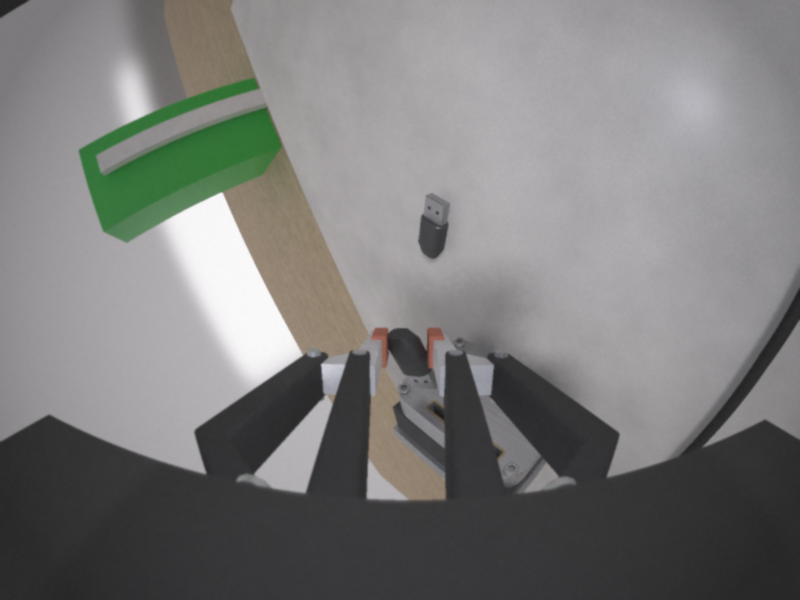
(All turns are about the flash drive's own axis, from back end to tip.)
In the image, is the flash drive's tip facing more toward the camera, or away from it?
away
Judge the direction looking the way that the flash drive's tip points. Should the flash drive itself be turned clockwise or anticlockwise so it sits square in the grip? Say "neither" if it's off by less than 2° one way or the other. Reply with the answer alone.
anticlockwise
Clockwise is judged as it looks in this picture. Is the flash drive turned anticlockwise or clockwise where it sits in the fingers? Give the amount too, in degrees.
clockwise, 24°
